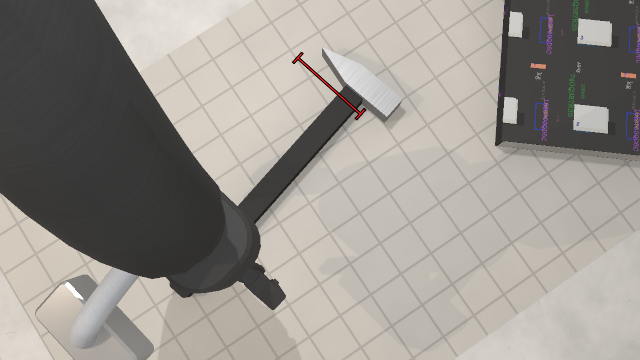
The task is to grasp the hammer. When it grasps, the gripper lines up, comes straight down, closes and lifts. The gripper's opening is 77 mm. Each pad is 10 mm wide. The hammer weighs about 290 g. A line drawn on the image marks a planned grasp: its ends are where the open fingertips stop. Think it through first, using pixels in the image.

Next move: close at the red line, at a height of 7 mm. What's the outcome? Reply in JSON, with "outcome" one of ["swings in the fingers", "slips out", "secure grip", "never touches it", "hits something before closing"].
Open fingertips: (297, 57) and (360, 114)
Way in: clear.
The fingers overlap it by 9 mm from their tips.
Width at the pads: 18 mm
Once gripped, the pads press on it head-on.
Weight: about 290 g
Center of mass: (350, 102), 3 mm horizontally from the middle of where it's gripped
The pads can hold that.
Answer: {"outcome": "secure grip"}
